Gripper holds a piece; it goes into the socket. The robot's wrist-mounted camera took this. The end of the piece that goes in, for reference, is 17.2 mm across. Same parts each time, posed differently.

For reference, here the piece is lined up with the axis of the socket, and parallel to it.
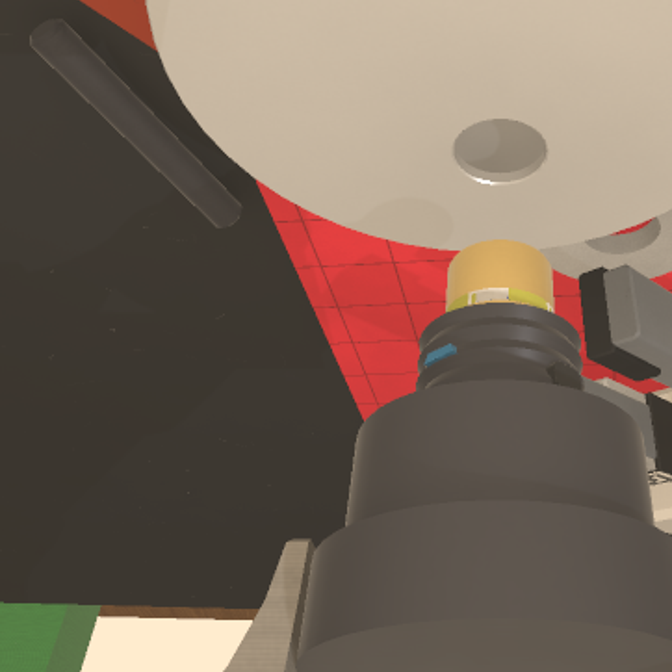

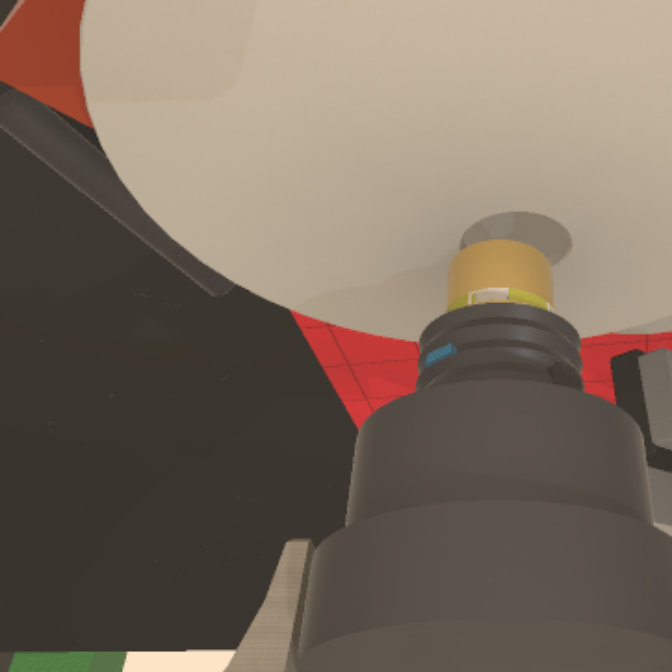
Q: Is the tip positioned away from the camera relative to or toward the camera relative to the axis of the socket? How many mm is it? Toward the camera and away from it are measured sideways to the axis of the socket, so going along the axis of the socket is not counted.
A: away, 4.9 mm
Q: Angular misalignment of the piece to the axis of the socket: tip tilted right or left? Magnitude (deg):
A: right, 1.0°
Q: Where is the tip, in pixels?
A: [500, 269]

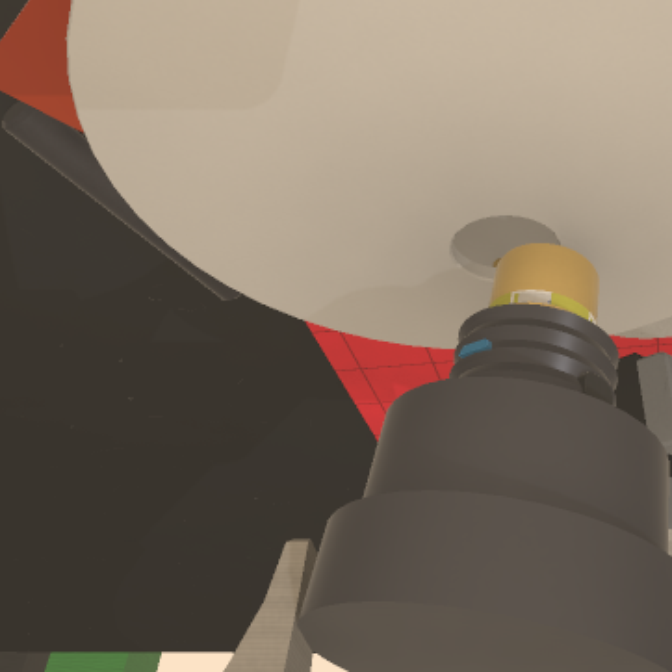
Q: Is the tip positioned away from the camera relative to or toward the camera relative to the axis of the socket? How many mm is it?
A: away, 4.7 mm
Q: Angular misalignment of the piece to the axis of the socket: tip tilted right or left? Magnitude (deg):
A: right, 9.0°
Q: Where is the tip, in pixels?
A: [548, 274]

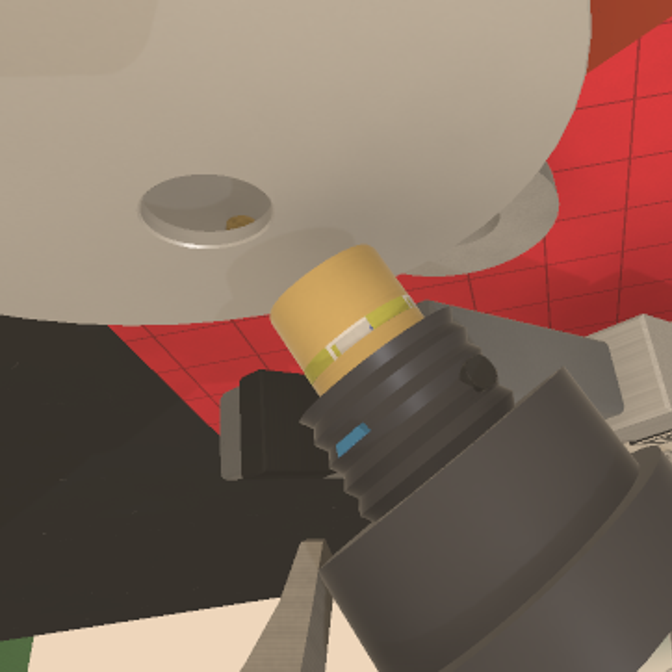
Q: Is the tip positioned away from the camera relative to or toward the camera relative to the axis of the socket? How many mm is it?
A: away, 3.4 mm
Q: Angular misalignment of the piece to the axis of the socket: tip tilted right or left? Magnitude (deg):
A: left, 32.6°
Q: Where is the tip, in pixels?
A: [321, 280]

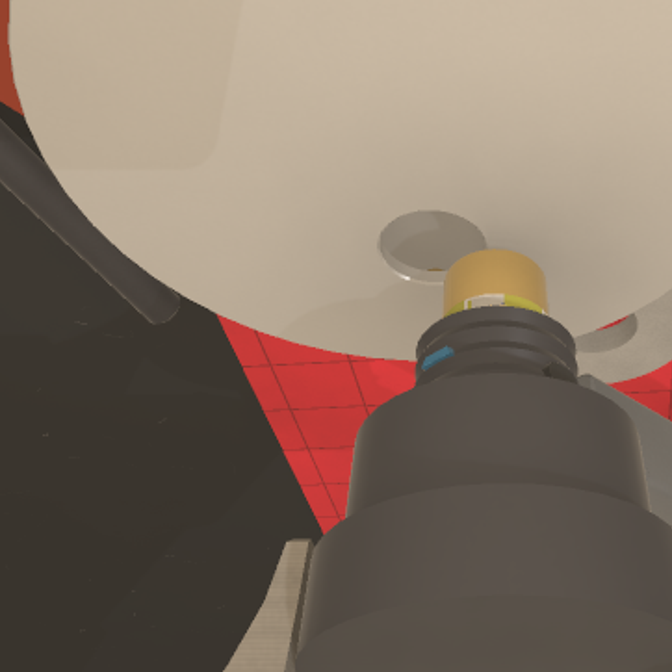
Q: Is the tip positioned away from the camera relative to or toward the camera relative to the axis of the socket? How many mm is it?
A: away, 5.3 mm
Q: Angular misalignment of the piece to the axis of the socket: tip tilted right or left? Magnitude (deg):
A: left, 1.0°
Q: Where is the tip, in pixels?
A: [495, 281]

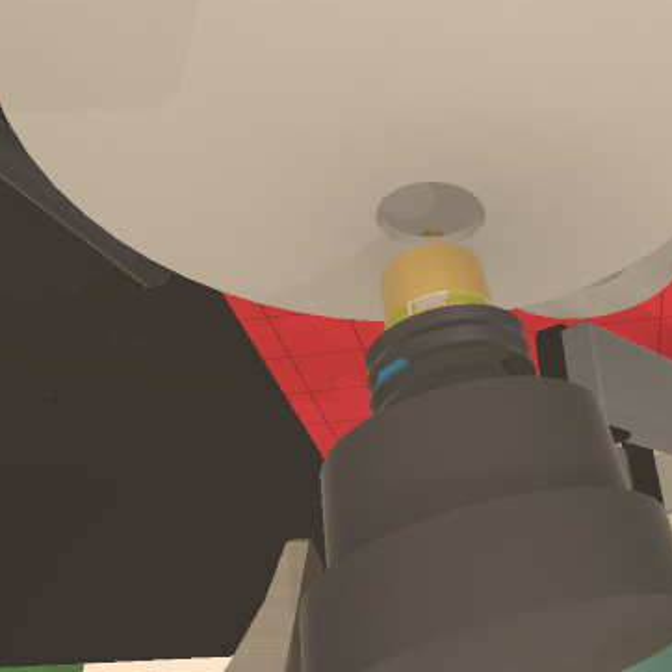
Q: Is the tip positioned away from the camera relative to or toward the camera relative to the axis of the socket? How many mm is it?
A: away, 6.0 mm
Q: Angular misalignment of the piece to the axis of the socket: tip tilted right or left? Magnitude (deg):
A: left, 9.6°
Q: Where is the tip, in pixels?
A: [431, 274]

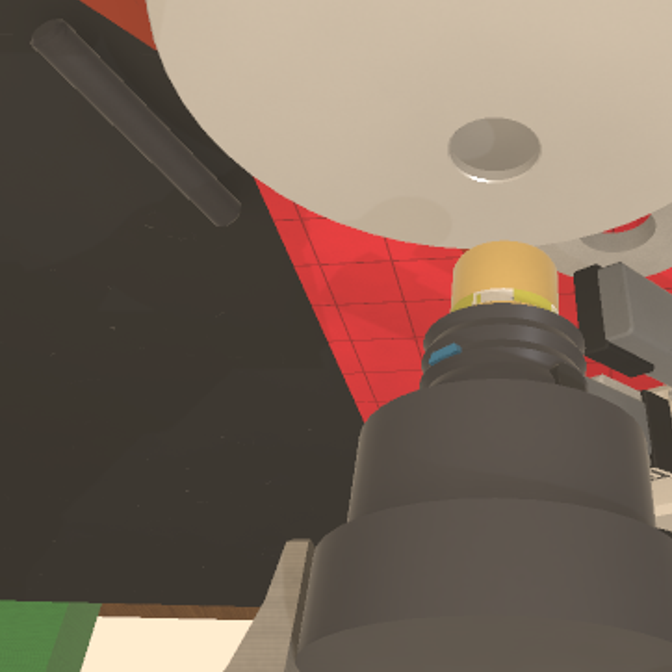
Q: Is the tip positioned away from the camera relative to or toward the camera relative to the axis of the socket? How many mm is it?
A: toward, 1.2 mm
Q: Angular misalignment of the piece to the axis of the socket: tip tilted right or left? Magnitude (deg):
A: right, 1.0°
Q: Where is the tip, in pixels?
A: [505, 270]

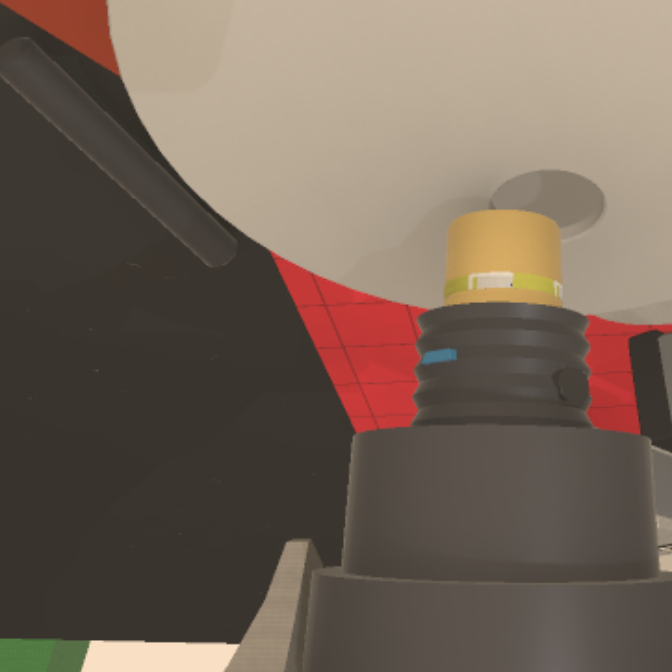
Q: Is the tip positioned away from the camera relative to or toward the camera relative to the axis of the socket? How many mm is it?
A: toward, 0.6 mm
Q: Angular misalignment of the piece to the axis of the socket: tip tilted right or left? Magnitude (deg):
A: right, 1.4°
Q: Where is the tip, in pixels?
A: [503, 227]
